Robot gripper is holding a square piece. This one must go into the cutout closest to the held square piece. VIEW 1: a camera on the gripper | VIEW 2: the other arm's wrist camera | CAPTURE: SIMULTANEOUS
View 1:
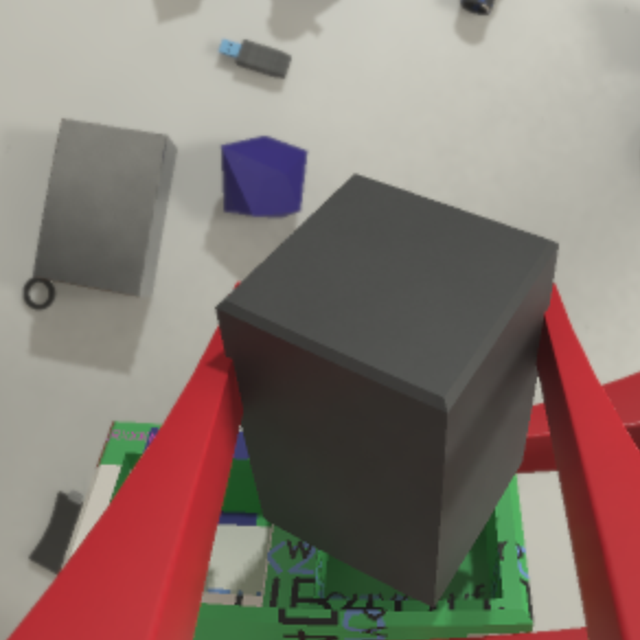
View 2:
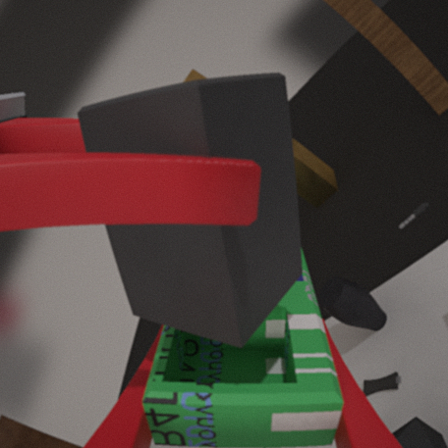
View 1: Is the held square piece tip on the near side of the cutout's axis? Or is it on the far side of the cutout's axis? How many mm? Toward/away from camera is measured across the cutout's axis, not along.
3.2 mm to the near side

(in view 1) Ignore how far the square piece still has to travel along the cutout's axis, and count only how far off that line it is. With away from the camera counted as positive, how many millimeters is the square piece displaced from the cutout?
-3.2 mm

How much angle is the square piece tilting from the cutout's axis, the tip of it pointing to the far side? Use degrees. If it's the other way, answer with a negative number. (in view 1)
7

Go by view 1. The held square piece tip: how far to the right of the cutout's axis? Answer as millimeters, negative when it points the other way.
-2.7

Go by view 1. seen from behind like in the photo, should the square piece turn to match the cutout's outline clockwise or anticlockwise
anticlockwise

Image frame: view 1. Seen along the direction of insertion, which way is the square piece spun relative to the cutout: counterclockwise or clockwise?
It's spun clockwise.

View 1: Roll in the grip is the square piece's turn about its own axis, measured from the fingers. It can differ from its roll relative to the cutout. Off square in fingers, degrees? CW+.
+30°
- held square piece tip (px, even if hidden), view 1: [396, 495]
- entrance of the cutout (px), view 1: [408, 527]
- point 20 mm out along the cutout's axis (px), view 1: [409, 469]
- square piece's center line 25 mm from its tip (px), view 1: [395, 423]
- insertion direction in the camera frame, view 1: [0.01, 0.86, 0.51]
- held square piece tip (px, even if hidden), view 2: [220, 297]
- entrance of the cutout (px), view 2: [231, 340]
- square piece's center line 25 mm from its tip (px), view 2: [206, 222]
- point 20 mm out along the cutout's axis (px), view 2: [229, 288]
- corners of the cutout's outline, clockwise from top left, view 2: [180, 306], [286, 306], [297, 383], [161, 381]
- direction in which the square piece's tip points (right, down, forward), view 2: [0.12, 0.87, 0.48]
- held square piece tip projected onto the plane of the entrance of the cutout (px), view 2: [222, 335]
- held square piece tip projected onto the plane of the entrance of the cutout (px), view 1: [396, 538]

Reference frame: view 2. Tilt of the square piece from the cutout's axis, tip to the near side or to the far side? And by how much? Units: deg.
1° to the near side

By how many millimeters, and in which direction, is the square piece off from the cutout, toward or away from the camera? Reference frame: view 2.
2.9 mm away from the camera

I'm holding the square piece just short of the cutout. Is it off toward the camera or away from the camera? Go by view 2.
It's off away from the camera.
